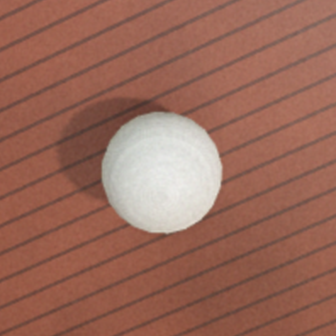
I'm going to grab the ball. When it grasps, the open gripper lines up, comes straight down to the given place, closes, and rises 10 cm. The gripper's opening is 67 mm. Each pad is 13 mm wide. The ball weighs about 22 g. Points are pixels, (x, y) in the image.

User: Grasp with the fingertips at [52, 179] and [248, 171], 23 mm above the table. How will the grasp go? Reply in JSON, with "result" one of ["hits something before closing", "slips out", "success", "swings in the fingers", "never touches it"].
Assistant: {"result": "success"}
